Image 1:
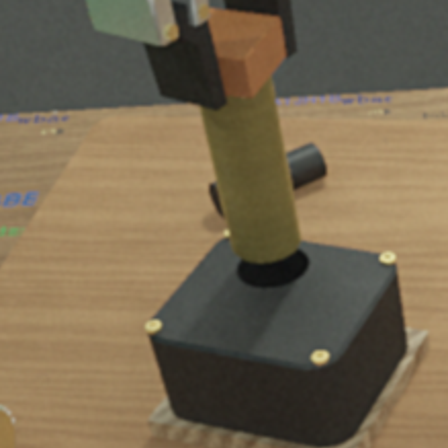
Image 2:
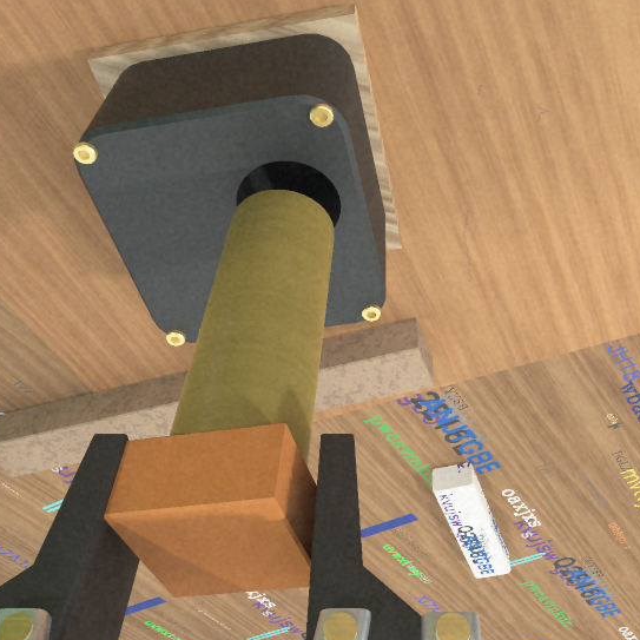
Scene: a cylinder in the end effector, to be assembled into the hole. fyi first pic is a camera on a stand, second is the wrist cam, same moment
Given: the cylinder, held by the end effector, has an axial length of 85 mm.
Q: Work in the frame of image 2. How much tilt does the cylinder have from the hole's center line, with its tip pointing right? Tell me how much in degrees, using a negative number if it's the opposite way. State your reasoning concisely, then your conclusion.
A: Tip at [282, 231]
50 mm back along its center line: [251, 387]
If it were straight, that would be at [257, 381]
The difference has a component of 4.3 px left
At about 5.0 px/mm, that's 4.3 / 5.0 = 0.9 mm
Its back end leans asin(0.9 / 50) = 1° that way, so its tip points right
=> 1
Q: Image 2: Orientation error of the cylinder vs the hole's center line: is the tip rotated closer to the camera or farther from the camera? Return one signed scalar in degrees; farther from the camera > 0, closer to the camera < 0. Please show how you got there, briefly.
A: Tip at [282, 231]
50 mm back along its center line: [251, 387]
If it were straight, that would be at [257, 381]
The difference has a component of 7.0 px farther from the camera
At about 3.29 px/mm, that's 7.0 / 3.29 = 2.1 mm
Its back end leans asin(2.1 / 50) = 2° that way, so its tip points closer to the camera
=> -2
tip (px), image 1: [266, 241]
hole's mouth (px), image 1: [273, 266]
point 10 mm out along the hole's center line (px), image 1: [268, 244]
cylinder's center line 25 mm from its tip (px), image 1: [254, 185]
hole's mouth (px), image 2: [288, 205]
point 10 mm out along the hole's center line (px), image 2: [284, 228]
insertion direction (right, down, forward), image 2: [0.00, -0.63, 0.78]
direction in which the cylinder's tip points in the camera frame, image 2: [0.03, -0.65, 0.76]
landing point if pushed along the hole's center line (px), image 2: [287, 204]
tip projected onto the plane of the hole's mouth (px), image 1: [272, 266]
